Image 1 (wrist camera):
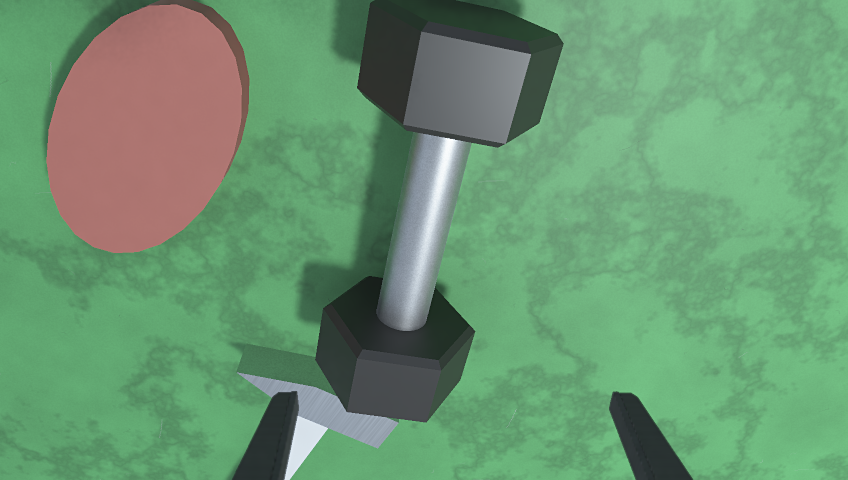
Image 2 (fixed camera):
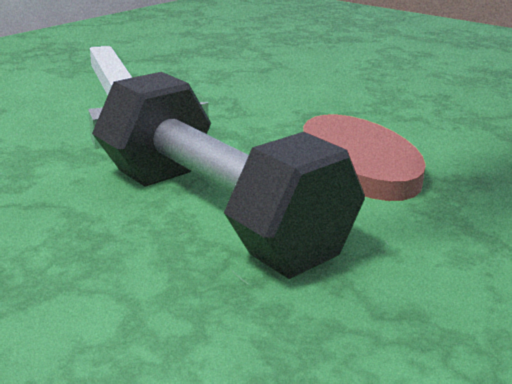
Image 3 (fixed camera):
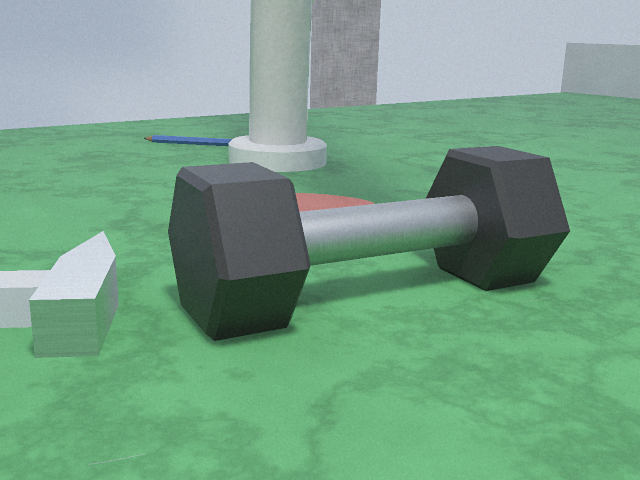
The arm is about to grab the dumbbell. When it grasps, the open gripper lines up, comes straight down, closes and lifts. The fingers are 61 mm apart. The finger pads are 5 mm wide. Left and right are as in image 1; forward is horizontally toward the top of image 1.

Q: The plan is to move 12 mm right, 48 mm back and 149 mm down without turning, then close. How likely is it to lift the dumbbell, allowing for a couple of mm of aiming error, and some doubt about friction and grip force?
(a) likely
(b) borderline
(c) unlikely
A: b
